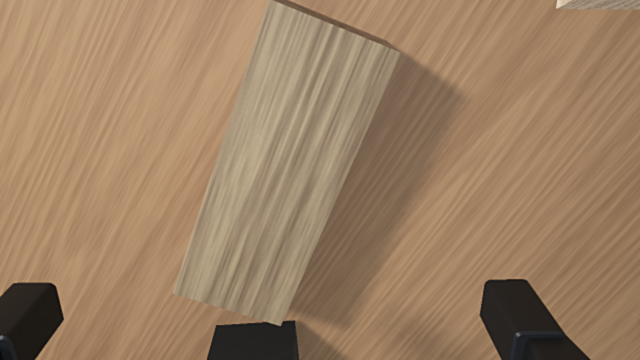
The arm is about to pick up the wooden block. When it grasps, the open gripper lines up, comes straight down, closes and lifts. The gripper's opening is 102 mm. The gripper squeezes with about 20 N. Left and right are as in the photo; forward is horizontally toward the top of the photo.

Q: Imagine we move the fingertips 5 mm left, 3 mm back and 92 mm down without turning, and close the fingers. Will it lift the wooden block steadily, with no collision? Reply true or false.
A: true

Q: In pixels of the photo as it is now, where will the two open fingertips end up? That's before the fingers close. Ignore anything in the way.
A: (153, 174) and (397, 173)

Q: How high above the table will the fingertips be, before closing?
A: 26 mm
